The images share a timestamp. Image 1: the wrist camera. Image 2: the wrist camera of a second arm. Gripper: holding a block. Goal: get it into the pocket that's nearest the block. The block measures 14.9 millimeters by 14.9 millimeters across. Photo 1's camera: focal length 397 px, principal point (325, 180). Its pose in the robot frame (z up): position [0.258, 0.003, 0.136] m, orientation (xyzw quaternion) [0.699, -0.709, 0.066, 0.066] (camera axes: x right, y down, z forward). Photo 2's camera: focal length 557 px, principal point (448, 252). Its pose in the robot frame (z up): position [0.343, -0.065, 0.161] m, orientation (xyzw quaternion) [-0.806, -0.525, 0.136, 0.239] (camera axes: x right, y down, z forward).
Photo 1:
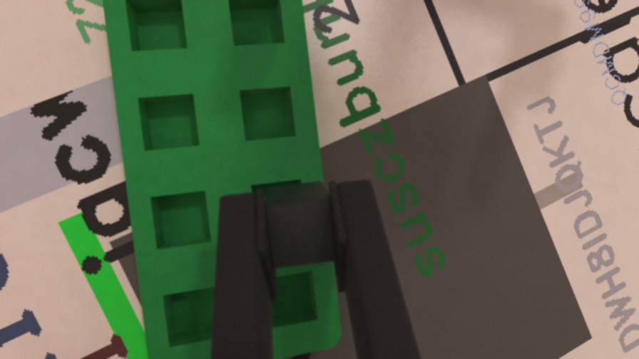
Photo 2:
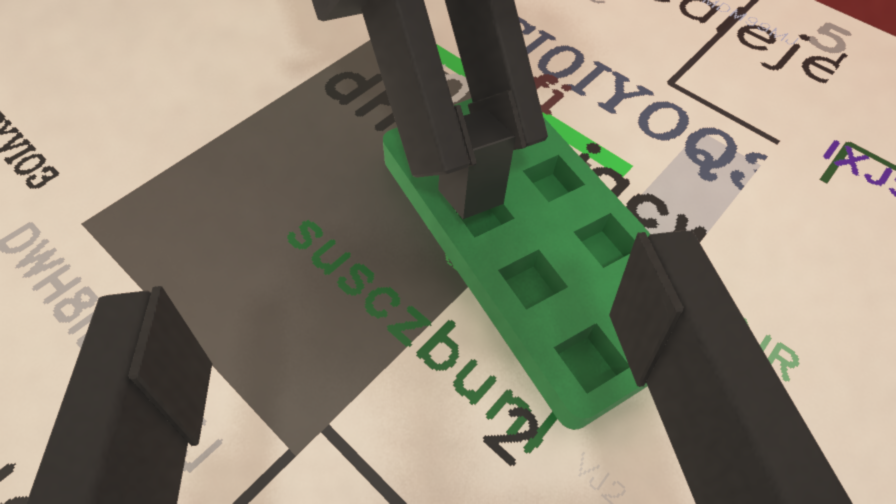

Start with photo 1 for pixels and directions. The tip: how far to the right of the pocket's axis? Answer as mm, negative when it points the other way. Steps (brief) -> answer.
Tip at (298, 208), pocket at (279, 206)
Gap along the axis ≈ 9.6 mm
Pushed straight in, it lands at (294, 206)
Its miss has a component of 15.7 px to the right
Scale that way ≈ 3.2 px/mm
Offset = 15.7 / 3.2 = 4.9 mm
Final answer: +4.9
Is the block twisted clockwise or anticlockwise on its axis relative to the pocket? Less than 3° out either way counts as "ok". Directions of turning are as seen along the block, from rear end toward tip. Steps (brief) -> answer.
Across its tip, its midline runs from (272, 211) to (324, 205)
Matched to the pocket, that would run from (272, 211) to (324, 205)
So it's rolled about 0°
Final answer: ok
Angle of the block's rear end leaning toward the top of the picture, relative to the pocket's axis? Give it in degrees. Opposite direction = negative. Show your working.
Tip at (298, 208)
20 mm back along its center line: (300, 227)
If it were straight, that would be at (308, 214)
The difference has a component of 12.6 px toward the bottom of the picture
At about 4.16 px/mm, that's 12.6 / 4.16 = 3.0 mm
Its rear end leans asin(3.0 / 20) = 9° that way, so its tip points toward the top of the picture
Final answer: -9
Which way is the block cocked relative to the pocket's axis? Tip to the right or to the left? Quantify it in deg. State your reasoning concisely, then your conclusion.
Tip at (298, 208)
20 mm back along its center line: (300, 227)
If it were straight, that would be at (308, 214)
The difference has a component of 7.7 px to the left
At about 4.14 px/mm, that's 7.7 / 4.14 = 1.9 mm
Its rear end leans asin(1.9 / 20) = 5° that way, so its tip points to the right
Final answer: 5° right
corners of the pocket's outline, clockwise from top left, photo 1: (250, 185), (301, 179), (306, 228), (257, 235)
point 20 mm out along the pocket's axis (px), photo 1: (284, 211)
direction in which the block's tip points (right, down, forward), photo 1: [-0.09, -0.15, 0.98]
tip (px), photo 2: (470, 197)
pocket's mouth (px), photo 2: (482, 210)
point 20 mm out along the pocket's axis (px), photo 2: (487, 171)
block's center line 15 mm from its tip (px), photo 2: (475, 159)
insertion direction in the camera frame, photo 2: [-0.03, 0.53, 0.85]
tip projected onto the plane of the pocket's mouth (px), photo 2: (468, 215)
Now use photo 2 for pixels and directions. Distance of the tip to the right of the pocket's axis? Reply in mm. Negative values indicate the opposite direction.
-4.2
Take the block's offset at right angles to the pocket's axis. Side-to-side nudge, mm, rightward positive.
4.2 mm
